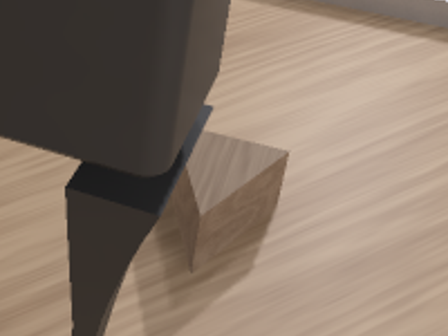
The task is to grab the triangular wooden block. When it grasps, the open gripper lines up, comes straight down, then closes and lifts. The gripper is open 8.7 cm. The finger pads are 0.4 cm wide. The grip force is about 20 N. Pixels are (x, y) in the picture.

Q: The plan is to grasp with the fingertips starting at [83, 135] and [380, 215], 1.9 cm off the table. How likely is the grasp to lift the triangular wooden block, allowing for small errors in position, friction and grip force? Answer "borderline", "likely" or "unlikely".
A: likely
